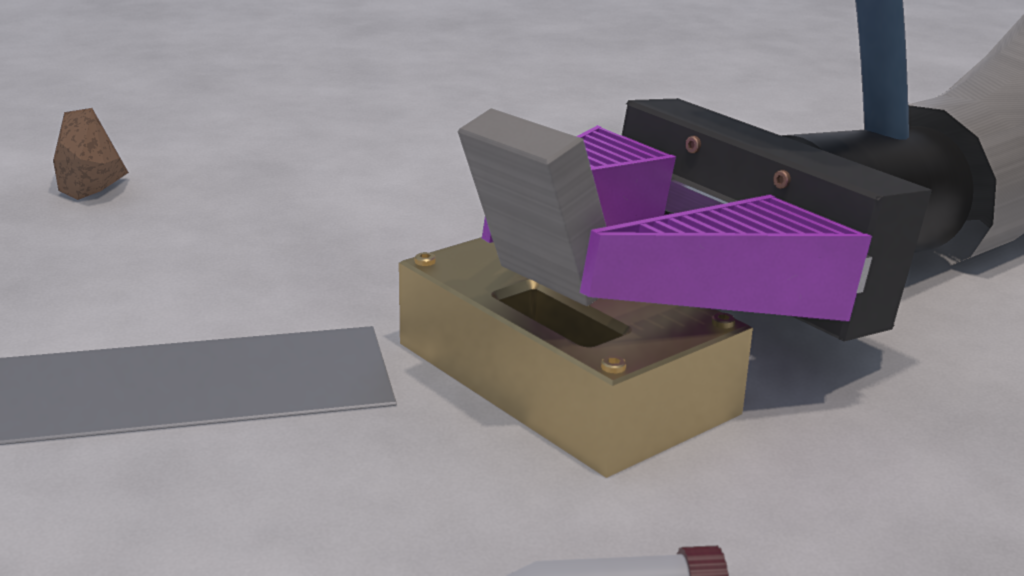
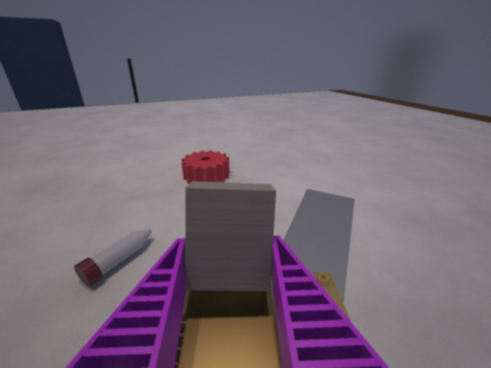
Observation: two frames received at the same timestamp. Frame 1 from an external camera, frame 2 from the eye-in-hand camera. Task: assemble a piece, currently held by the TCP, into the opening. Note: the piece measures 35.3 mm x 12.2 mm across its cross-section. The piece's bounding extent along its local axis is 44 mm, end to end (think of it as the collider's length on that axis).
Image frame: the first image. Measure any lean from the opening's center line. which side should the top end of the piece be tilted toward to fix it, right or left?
right
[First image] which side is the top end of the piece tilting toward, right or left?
left
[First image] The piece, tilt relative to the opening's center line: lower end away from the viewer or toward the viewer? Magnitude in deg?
Away, 11.2 degrees
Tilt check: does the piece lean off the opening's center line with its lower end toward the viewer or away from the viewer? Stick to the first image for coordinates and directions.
Away
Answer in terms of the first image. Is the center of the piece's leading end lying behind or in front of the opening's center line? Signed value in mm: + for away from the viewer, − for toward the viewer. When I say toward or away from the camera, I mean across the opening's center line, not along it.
0.4
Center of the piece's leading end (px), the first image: (559, 275)
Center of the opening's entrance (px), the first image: (559, 311)
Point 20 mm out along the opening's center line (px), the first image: (562, 242)
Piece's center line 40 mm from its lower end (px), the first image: (521, 146)
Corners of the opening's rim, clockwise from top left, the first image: (496, 294), (534, 281), (626, 329), (587, 344)
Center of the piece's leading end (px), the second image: (228, 283)
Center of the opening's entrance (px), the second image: (227, 299)
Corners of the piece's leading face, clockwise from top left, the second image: (191, 276), (265, 277), (268, 291), (187, 290)
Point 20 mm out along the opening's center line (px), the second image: (226, 268)
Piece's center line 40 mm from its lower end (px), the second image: (231, 194)
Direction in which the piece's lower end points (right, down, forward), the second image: [-0.04, 0.99, 0.17]
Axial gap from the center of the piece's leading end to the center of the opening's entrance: 10.5 mm
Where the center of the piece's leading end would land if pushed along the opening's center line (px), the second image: (228, 299)
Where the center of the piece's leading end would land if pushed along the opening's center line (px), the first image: (558, 310)
